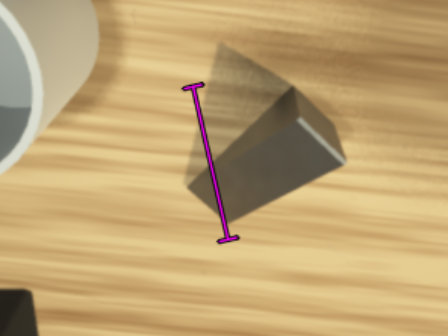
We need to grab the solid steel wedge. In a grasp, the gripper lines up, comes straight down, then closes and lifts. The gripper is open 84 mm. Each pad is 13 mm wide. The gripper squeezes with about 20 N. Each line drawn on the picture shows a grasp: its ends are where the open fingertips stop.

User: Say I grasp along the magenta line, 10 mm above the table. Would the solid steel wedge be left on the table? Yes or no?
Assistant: Yes
